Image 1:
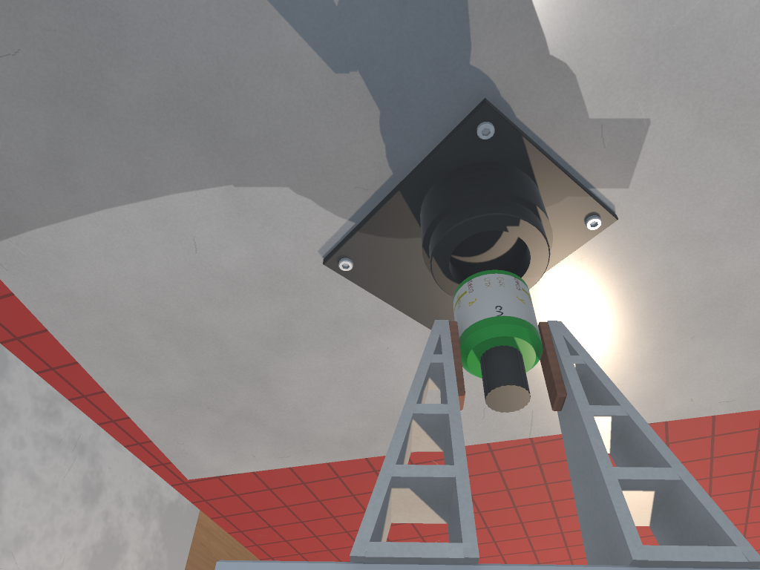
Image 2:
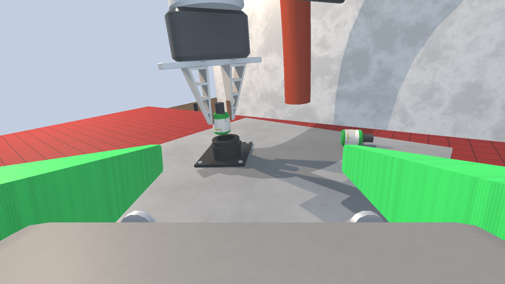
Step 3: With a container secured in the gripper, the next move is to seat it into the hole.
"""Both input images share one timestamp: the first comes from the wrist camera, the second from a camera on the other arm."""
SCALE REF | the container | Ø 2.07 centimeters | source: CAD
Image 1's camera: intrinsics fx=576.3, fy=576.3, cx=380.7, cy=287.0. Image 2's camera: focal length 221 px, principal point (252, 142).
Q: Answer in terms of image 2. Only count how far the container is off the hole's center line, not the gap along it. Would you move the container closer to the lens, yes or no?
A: Yes

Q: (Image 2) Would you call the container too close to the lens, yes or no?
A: No

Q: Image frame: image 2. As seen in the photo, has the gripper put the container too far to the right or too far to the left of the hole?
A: It has put it too far to the left.
